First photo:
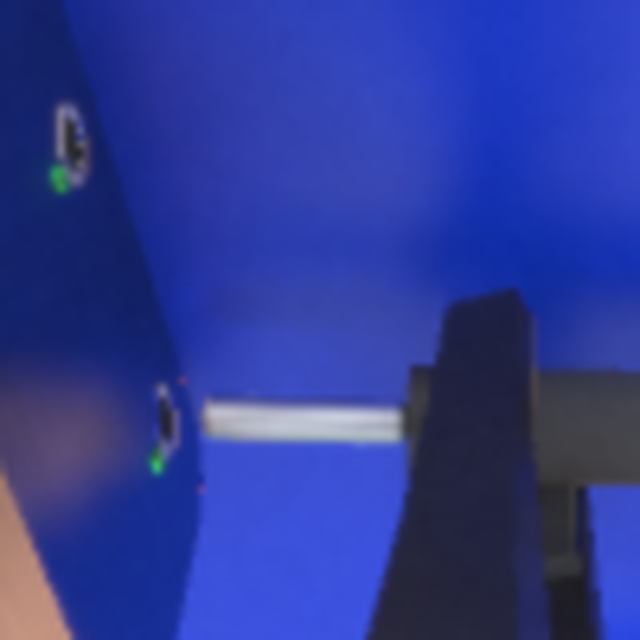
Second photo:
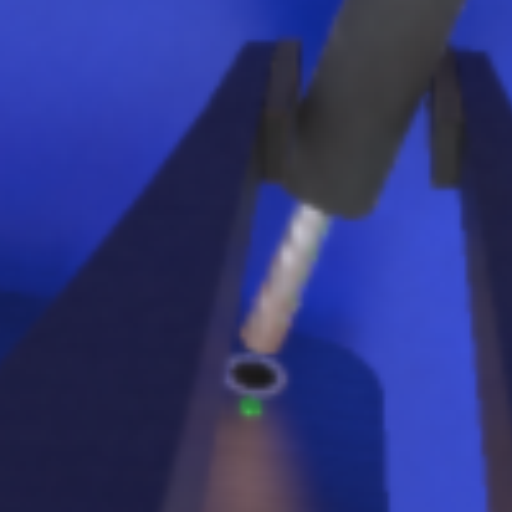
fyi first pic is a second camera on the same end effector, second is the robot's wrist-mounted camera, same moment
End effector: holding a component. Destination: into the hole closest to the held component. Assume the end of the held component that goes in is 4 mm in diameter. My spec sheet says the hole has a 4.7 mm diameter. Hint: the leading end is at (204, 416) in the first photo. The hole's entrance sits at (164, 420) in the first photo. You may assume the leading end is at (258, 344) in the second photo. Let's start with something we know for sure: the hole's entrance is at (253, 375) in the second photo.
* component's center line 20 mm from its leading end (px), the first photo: (429, 422)
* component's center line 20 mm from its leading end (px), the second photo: (332, 169)
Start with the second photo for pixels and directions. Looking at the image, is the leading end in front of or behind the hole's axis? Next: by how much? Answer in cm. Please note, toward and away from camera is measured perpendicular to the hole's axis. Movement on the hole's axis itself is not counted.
in front, 0.03 cm
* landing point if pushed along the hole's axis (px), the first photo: (163, 421)
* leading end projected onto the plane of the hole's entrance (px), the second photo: (252, 376)
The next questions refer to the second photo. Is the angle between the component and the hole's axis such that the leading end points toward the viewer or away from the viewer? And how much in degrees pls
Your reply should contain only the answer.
toward, 1°
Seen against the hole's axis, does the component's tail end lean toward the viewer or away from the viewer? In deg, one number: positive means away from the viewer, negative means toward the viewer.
1
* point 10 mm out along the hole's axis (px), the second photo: (270, 286)
